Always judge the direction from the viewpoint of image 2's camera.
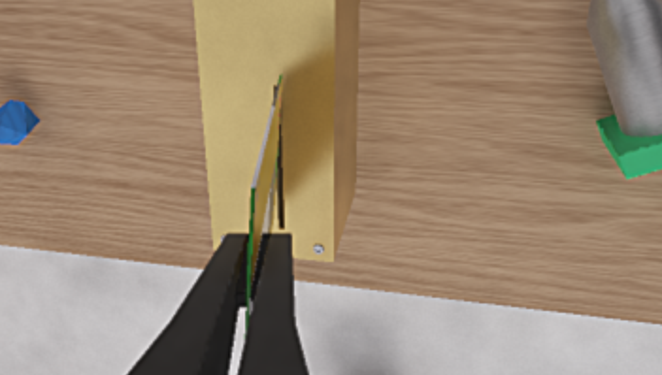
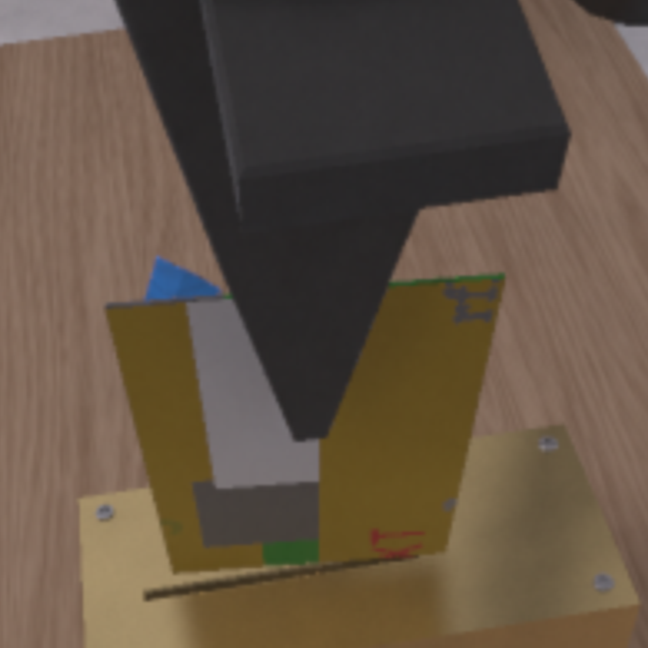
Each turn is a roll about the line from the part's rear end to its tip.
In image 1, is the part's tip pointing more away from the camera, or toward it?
Away
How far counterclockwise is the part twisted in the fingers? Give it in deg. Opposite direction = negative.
-5
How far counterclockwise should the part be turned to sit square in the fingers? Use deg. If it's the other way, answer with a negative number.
+5
